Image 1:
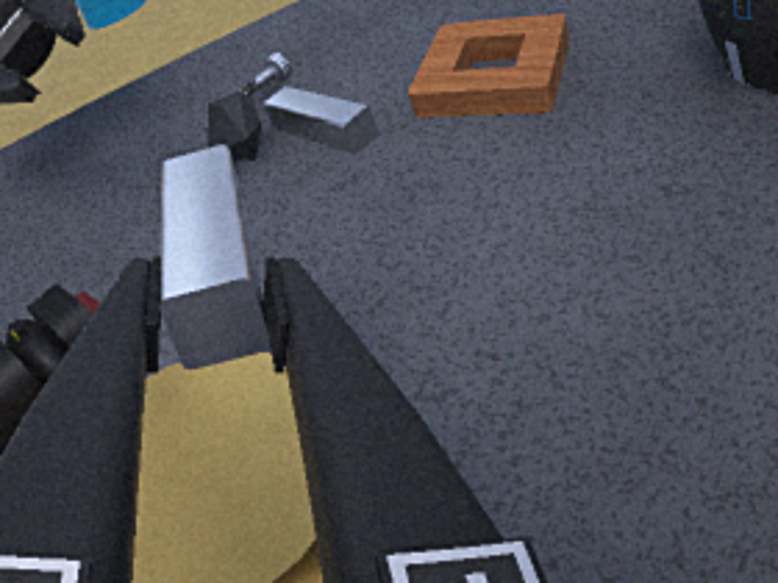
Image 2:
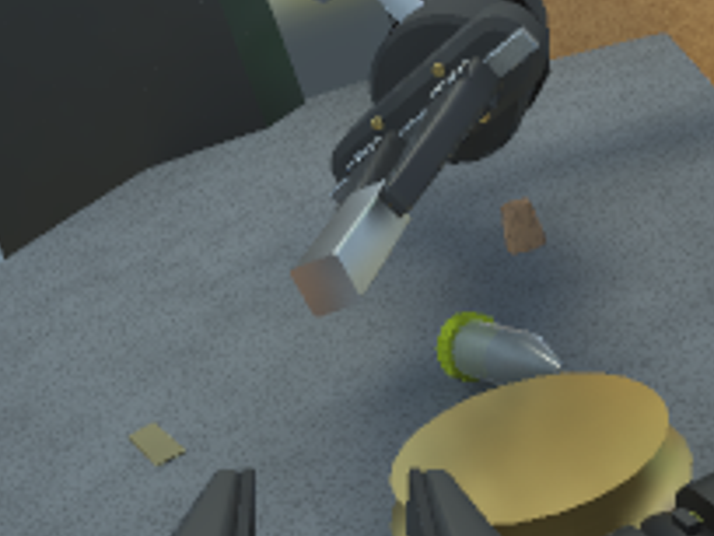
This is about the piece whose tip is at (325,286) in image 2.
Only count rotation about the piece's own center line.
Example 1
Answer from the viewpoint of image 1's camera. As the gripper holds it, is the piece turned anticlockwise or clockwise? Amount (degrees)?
17 deg anticlockwise
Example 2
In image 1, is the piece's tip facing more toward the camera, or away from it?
away
